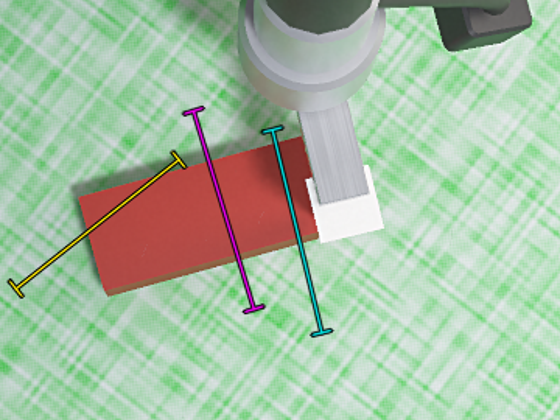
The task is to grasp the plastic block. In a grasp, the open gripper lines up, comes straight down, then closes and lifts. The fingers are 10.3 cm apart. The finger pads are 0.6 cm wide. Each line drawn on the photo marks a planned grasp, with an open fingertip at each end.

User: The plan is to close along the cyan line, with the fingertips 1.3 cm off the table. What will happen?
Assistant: It's held firmly, and lifts cleanly.
